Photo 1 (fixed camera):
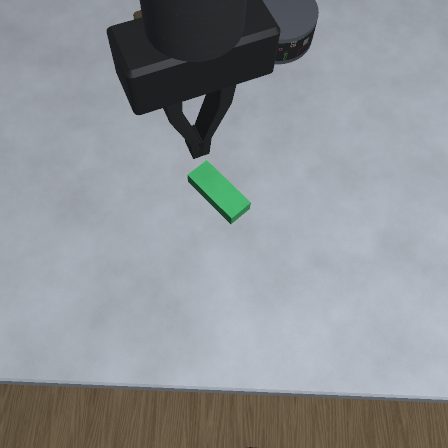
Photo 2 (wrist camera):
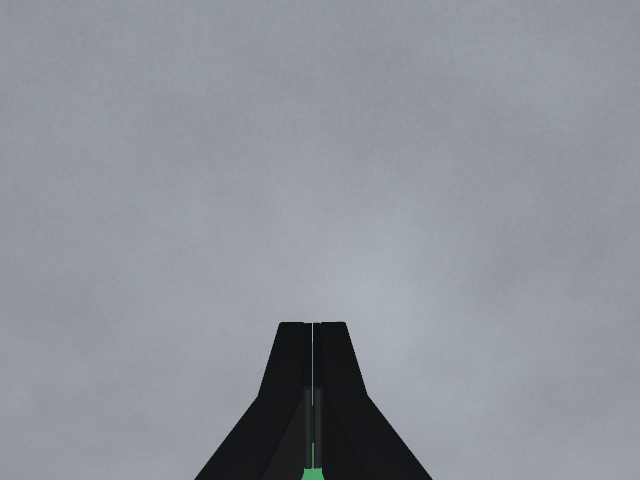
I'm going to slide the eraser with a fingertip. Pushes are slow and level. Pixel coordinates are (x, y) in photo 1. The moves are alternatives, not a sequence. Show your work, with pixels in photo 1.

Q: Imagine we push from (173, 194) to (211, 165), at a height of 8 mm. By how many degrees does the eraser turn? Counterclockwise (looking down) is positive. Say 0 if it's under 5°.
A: Center of mass: (218, 191)
Looking along the push, its line passes 25 mm left of the center of mass.
Pushing on the left turns it clockwise.
Answer: -50

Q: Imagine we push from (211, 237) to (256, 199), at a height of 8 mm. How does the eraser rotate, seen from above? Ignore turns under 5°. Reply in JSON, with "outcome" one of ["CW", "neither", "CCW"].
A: Center of mass: (218, 191)
Looking along the push, its line passes 29 mm right of the center of mass.
Pushing on the right turns it counterclockwise.
Answer: {"outcome": "CCW"}

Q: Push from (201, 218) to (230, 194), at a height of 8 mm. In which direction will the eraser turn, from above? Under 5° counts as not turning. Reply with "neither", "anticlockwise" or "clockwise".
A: Center of mass: (218, 191)
Looking along the push, its line passes 10 mm right of the center of mass.
Pushing on the right turns it counterclockwise.
Answer: anticlockwise
